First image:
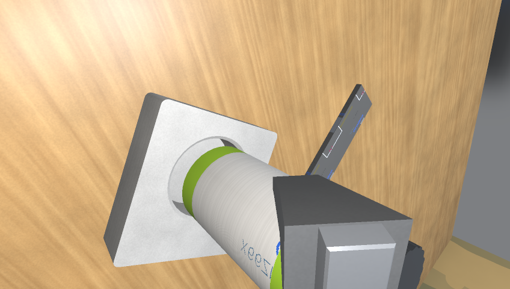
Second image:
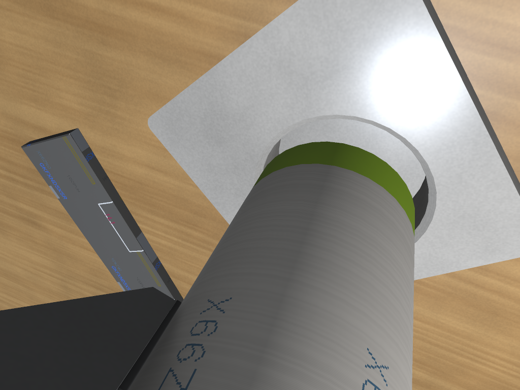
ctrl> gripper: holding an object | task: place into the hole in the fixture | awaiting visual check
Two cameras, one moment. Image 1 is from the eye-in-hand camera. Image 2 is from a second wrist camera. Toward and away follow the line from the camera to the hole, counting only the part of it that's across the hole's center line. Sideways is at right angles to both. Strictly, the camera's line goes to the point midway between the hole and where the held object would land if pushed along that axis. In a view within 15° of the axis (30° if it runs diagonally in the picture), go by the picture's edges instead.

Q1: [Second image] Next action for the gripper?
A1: It's lined up and straight, so slide it straight in.
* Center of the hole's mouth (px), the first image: (211, 179)
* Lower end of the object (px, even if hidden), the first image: (217, 182)
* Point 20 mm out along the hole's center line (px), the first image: (230, 193)
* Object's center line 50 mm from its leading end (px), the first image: (274, 224)
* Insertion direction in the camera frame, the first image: [-0.62, -0.28, 0.73]
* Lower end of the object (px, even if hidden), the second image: (331, 208)
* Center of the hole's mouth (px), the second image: (338, 198)
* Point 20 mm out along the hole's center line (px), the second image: (325, 241)
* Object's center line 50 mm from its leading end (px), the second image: (286, 355)
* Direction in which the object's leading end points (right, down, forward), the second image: [0.33, -0.56, 0.76]
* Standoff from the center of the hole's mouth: 4 mm
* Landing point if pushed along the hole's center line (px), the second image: (333, 200)
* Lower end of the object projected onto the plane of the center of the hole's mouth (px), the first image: (213, 180)
